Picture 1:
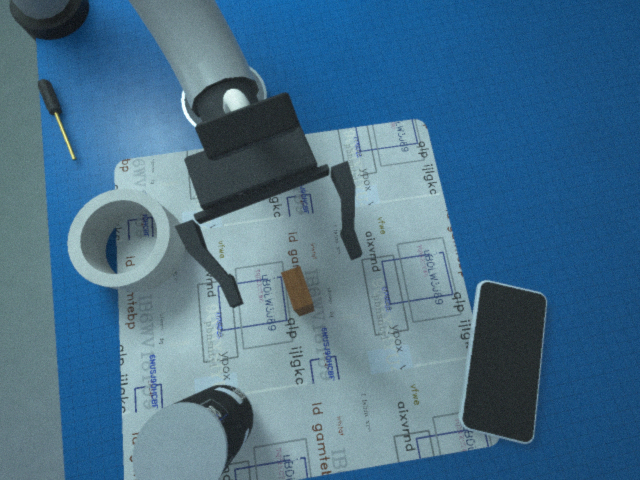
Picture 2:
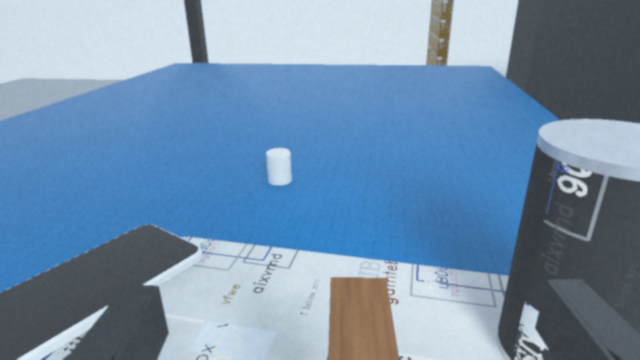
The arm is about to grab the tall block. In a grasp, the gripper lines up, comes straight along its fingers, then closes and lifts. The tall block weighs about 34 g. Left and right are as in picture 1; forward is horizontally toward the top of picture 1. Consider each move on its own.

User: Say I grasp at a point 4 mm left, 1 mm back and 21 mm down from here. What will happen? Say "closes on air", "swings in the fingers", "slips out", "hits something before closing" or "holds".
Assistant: holds

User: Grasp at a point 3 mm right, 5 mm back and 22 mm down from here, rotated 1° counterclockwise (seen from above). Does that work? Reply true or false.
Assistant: true

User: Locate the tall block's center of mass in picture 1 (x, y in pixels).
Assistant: [299, 294]
